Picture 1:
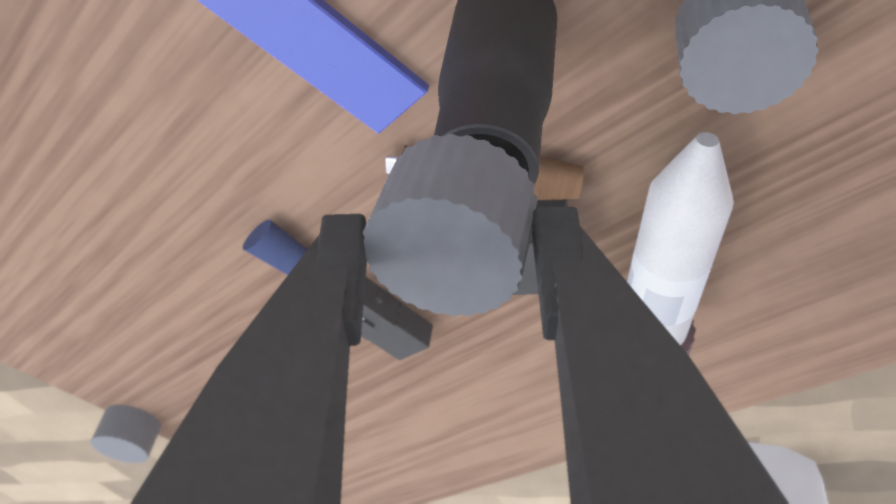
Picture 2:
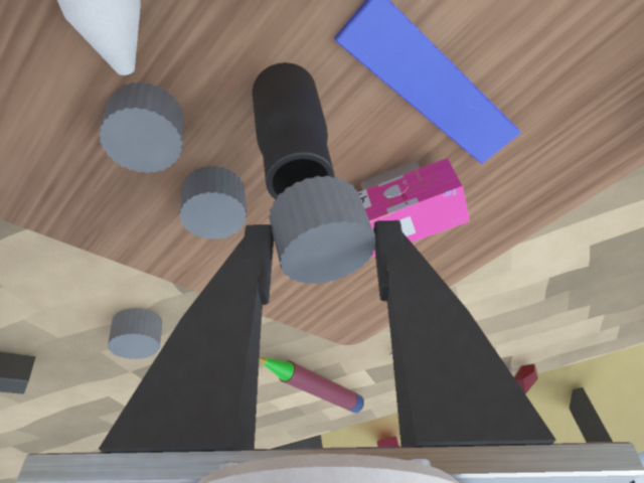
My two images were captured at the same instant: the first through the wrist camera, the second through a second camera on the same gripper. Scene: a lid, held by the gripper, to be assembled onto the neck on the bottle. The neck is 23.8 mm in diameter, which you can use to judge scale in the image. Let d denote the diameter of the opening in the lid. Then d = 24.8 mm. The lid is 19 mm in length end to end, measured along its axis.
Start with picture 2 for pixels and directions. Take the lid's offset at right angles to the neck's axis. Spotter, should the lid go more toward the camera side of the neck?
Yes

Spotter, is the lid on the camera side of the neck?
No

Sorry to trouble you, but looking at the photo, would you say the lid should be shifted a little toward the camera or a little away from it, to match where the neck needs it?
toward

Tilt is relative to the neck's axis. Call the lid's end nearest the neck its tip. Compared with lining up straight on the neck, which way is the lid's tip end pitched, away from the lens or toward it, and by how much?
Toward the lens, 5°

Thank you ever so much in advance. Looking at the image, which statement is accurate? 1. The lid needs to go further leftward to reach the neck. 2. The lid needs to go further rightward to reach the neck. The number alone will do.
1

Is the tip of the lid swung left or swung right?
It's swung left.
